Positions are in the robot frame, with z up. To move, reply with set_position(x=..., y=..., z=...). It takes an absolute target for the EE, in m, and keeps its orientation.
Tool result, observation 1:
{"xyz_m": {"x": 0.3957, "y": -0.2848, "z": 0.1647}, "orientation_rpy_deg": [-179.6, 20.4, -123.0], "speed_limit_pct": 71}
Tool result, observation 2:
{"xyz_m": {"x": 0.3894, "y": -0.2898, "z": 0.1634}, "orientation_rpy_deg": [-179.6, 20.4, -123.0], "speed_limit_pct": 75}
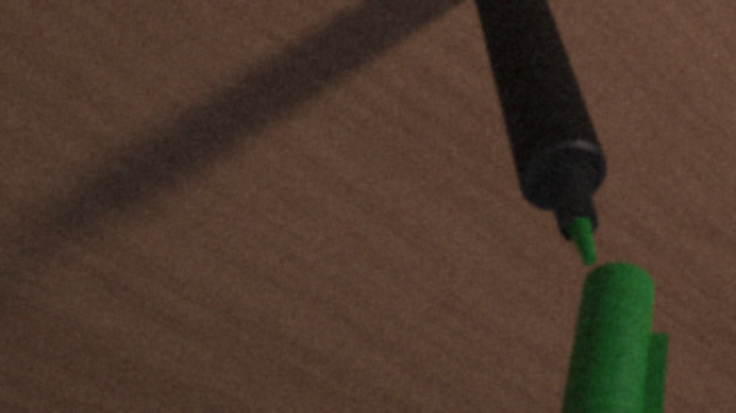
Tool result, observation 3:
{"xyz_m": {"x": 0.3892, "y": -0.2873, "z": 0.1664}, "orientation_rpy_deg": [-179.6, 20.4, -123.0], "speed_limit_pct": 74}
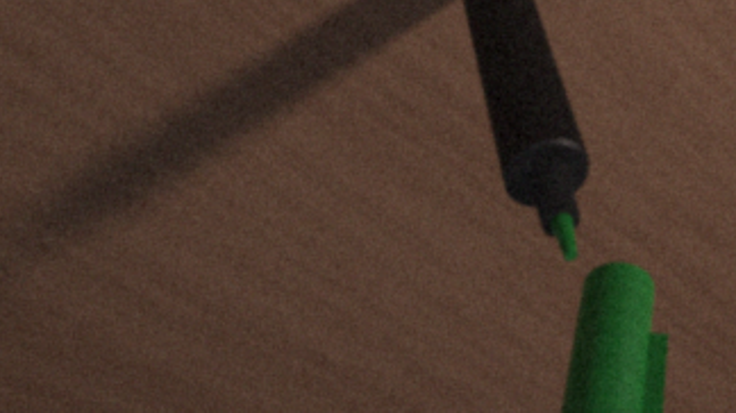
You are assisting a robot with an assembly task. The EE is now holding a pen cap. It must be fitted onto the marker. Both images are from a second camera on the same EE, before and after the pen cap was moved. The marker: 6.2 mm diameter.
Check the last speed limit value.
74%
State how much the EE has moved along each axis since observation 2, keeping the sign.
{"x": -0.0002, "y": 0.0025, "z": 0.0030}
